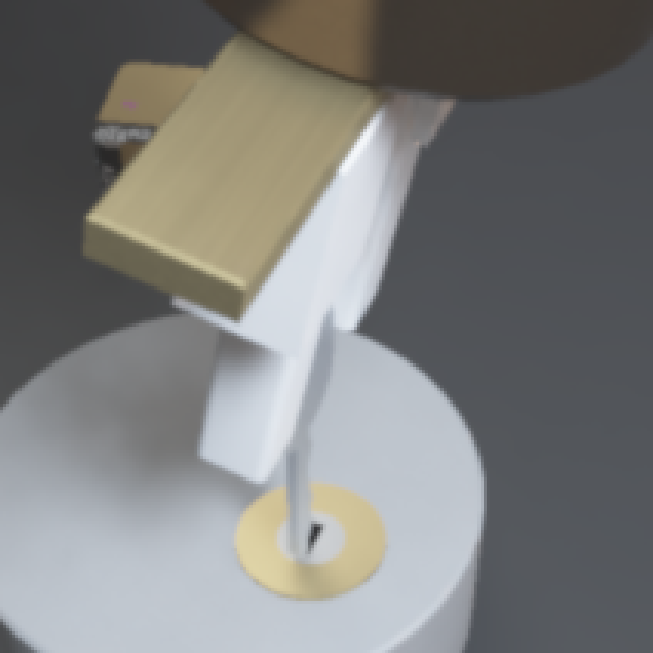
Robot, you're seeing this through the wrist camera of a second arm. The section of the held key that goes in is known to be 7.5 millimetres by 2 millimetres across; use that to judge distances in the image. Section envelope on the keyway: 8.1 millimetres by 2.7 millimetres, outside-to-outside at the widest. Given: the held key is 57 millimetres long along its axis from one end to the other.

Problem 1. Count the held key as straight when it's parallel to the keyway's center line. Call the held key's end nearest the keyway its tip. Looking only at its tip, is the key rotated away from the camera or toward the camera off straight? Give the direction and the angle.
Toward the camera, 3°
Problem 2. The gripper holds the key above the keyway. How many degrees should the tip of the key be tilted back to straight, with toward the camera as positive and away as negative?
-3°
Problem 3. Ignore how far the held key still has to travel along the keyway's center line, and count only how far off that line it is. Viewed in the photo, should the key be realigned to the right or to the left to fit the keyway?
Right
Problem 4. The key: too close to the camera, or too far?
Too close
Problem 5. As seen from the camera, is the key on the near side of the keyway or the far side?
near
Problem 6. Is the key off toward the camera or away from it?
toward
